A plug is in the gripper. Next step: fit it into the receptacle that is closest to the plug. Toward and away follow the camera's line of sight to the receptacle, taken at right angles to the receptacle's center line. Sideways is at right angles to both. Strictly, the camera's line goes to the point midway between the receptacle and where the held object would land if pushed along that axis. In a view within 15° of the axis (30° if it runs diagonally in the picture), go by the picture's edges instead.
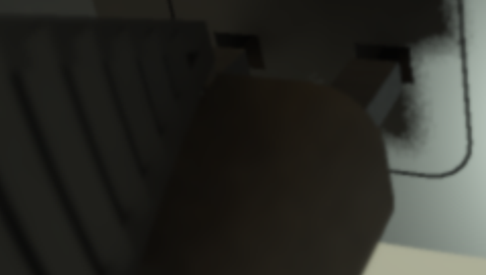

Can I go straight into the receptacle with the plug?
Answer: Yes. It's lined up and straight, so slide it straight in.

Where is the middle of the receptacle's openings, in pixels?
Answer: (307, 57)

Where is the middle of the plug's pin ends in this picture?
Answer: (300, 65)

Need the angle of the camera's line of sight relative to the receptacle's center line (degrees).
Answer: 40

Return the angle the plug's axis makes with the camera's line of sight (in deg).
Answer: 41

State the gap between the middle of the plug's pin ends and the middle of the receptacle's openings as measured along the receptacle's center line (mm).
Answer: 2.3

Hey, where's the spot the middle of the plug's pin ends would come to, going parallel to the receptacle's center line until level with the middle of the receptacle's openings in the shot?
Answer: (308, 57)

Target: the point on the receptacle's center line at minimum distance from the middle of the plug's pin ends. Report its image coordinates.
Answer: (300, 65)

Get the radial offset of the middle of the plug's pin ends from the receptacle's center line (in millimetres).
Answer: 0.0
